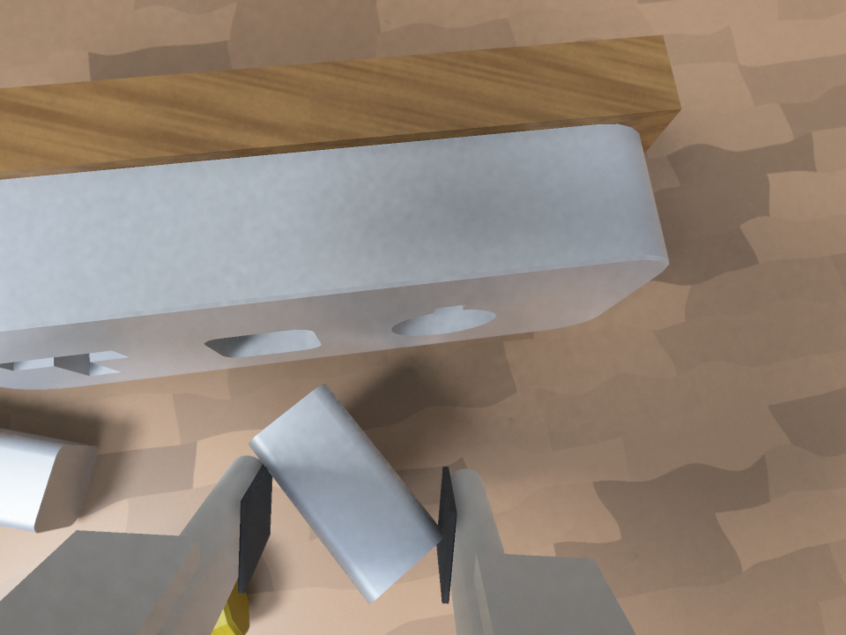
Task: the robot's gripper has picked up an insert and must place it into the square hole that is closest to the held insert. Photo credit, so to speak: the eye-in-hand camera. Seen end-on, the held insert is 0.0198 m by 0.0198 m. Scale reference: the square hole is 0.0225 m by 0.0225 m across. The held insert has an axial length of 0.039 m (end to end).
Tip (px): [293, 417]
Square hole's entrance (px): [266, 344]
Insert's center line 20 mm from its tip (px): [349, 490]
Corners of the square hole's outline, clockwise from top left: [198, 340], [311, 327], [323, 347], [227, 359]
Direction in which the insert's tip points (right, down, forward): [-0.64, -0.75, 0.17]
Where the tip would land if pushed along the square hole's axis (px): [287, 344]
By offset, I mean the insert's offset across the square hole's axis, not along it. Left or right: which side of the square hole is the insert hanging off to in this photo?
right
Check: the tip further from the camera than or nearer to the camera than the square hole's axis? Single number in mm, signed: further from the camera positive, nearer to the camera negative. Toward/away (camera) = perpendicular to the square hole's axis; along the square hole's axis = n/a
1.9
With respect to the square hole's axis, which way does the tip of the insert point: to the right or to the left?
Left
